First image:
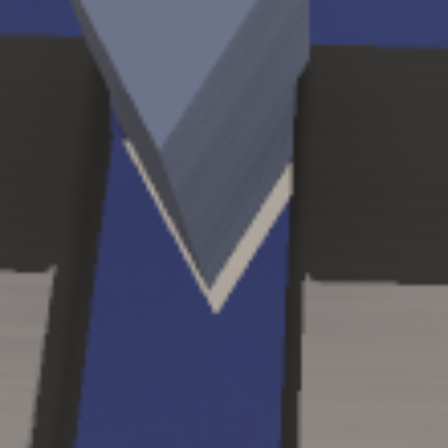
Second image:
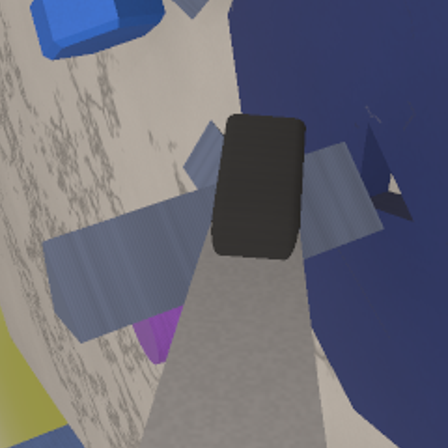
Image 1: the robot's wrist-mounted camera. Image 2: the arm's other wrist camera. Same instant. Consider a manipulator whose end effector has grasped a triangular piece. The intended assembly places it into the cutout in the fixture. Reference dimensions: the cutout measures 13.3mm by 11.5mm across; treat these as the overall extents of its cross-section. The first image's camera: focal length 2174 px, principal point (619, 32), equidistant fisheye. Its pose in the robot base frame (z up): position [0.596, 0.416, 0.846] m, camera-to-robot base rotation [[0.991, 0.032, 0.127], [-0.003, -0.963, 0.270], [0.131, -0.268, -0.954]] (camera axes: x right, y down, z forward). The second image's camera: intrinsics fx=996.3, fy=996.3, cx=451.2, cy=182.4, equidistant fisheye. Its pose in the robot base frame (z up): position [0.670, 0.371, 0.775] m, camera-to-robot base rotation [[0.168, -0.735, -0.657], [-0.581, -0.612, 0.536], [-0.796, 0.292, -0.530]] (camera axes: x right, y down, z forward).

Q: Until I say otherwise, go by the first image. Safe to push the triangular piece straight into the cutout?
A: Yes. It's lined up and straight, so push it straight in.
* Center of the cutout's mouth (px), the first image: (220, 188)
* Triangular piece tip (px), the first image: (213, 179)
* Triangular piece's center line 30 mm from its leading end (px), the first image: (178, 43)
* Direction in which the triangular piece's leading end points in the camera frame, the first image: [-0.13, 0.27, 0.95]
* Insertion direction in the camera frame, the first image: [-0.13, 0.27, 0.95]
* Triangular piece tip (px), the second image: (354, 193)
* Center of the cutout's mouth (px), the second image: (378, 182)
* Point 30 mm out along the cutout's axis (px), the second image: (151, 262)
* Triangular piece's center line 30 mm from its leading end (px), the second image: (122, 276)
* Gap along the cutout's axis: 4 mm
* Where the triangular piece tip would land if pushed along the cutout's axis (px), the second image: (379, 185)
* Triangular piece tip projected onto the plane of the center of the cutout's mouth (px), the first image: (216, 191)
